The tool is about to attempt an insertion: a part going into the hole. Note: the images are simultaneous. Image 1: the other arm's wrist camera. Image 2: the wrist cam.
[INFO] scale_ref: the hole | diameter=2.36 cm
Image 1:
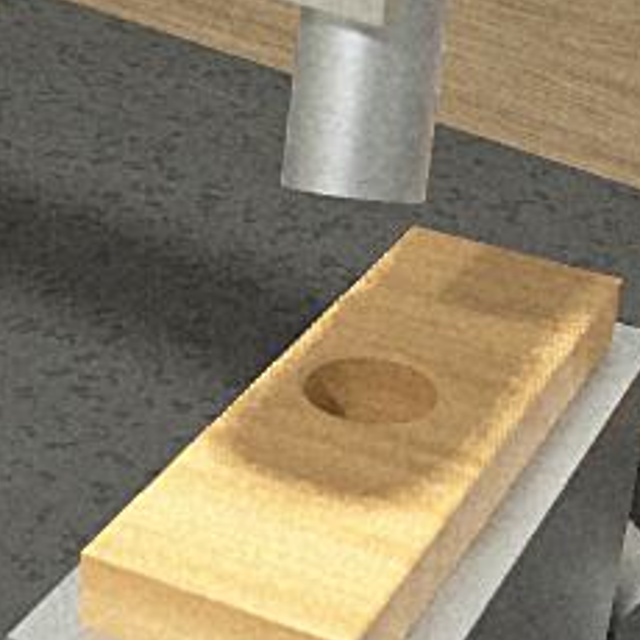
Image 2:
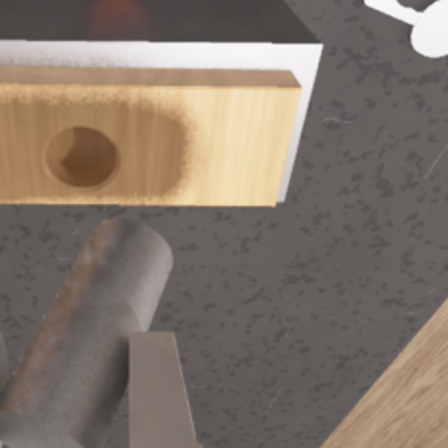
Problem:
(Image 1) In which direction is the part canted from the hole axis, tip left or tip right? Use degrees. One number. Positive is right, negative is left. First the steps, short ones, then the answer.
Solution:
Tip at [352, 192]
20 mm back along its center line: [368, 64]
If it were straight, that would be at [363, 72]
The difference has a component of 4.0 px right
At about 6.52 px/mm, that's 4.0 / 6.52 = 0.6 mm
Its back end leans asin(0.6 / 20) = 2° that way, so its tip points left
Answer: -2

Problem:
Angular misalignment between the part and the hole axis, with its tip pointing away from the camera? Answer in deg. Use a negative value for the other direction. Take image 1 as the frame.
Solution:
-20

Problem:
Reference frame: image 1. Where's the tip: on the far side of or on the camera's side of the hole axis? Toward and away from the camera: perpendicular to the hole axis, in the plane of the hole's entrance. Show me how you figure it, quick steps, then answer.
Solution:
Image 1: tip at [352, 192], hole at [371, 384]
Image 2: tip at [131, 250], hole at [80, 160]
Let g be the gap along the axis, d the offset away from image 1's camera, and s the offset to the right in image 1
s ≈ -6.1 mm
In image 1 it looks 29.8 mm out along the axis: 0.86 g + 0.51 d + 0.01 s = 29.8
In image 2 it looks 16.0 mm across the axis (right is positive): -0.87 d - 0.49 s = 16.0
Solving: g = 43.6 mm, d = -15.0 mm
Answer: Camera's side

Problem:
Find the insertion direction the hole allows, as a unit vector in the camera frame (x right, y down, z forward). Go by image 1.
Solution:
[-0.05, 0.87, 0.49]

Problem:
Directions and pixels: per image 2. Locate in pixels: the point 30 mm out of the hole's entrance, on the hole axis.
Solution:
[73, 217]

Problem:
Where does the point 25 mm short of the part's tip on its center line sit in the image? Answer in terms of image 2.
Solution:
[95, 327]

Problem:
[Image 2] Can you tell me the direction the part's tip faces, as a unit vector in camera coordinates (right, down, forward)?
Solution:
[0.34, -0.64, 0.69]

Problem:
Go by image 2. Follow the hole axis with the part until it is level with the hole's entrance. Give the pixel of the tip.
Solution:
[129, 161]

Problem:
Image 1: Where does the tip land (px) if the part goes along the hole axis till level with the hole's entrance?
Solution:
[331, 426]
